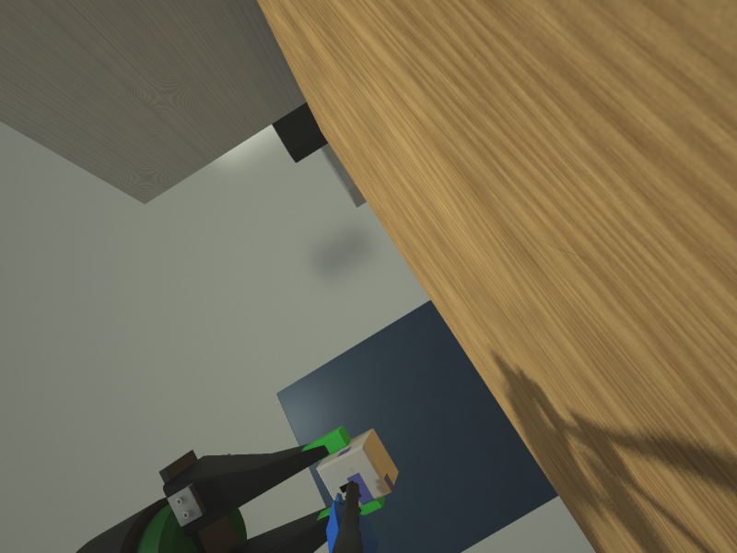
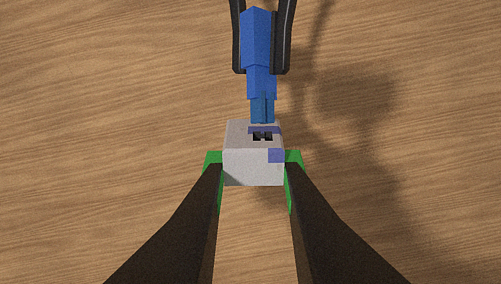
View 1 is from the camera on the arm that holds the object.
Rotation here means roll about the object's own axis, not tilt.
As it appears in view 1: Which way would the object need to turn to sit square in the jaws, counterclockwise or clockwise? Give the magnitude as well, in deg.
16° counterclockwise

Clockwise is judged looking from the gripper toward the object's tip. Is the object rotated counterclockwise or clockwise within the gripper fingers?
Clockwise

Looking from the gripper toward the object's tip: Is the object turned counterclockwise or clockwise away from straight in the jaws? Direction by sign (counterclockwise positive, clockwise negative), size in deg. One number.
-16

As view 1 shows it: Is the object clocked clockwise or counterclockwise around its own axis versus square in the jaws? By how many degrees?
16° clockwise
